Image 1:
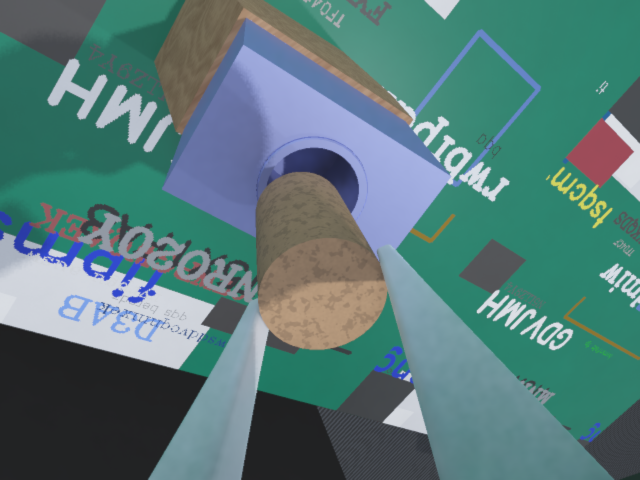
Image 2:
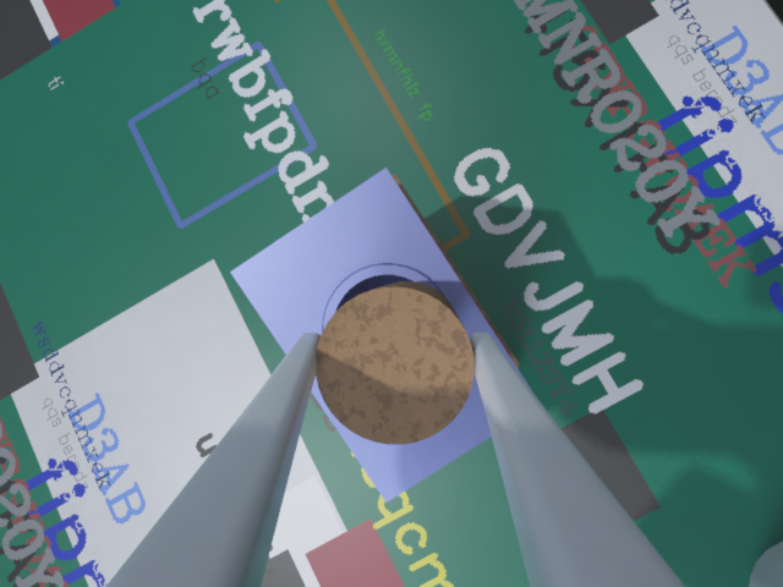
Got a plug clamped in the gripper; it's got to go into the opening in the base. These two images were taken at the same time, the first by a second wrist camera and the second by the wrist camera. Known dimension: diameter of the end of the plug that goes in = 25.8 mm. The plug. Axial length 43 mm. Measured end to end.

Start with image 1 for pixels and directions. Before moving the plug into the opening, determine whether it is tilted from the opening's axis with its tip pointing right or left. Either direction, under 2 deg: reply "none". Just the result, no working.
left
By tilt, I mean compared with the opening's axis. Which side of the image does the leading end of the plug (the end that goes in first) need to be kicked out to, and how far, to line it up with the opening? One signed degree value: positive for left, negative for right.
-3°
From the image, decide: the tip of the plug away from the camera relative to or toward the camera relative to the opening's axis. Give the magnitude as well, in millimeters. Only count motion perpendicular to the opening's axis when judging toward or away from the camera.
away, 1.6 mm
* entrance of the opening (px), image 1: [312, 192]
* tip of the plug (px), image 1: [299, 213]
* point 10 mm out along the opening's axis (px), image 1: [316, 206]
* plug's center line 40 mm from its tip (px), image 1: [321, 289]
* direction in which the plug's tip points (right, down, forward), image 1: [-0.15, -0.45, 0.88]
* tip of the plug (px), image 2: [407, 333]
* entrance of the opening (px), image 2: [387, 329]
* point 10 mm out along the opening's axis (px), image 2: [385, 335]
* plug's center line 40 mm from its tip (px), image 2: [395, 363]
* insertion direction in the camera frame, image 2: [0.02, -0.09, 1.00]
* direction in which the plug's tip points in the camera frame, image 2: [0.07, -0.08, 0.99]
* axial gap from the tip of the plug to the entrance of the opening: 8.8 mm
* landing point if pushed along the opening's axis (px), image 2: [408, 327]
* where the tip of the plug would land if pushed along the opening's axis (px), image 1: [297, 200]
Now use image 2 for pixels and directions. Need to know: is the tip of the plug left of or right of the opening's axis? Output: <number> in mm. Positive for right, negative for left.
5.0
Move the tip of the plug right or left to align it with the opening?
left
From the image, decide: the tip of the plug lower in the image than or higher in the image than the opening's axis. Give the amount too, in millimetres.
higher, 0.4 mm
